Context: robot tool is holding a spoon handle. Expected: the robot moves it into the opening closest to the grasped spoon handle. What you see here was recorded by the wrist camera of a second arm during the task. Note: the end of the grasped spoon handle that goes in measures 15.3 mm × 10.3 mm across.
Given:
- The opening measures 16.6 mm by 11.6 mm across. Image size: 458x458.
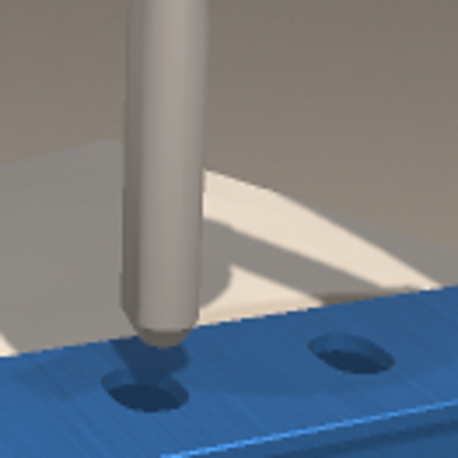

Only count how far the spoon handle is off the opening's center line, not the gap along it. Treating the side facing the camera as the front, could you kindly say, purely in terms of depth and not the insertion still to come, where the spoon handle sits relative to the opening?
Behind it

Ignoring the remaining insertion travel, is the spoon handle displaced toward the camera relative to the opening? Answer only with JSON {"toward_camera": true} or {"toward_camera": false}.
{"toward_camera": false}

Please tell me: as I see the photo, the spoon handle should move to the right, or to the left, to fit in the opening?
To the left

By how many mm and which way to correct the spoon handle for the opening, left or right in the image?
2.0 mm left

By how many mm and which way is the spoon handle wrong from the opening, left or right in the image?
2.0 mm right
